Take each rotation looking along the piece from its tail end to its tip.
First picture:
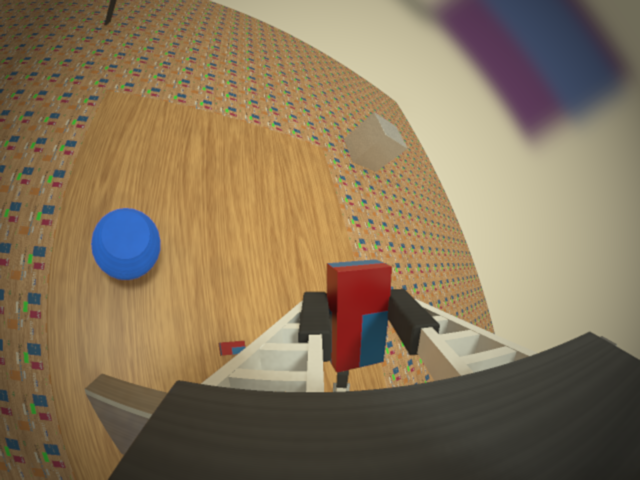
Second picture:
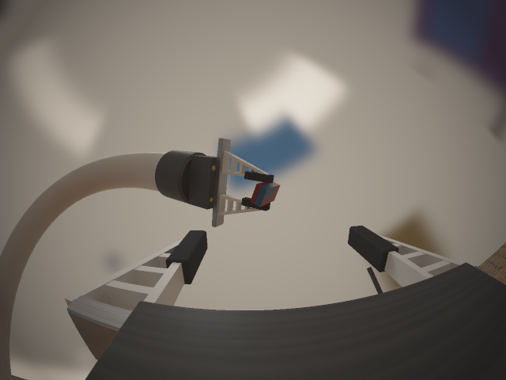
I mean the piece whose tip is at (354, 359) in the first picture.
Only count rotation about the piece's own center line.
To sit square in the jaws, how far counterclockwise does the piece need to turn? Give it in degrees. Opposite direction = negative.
-15
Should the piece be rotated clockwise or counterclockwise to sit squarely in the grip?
clockwise
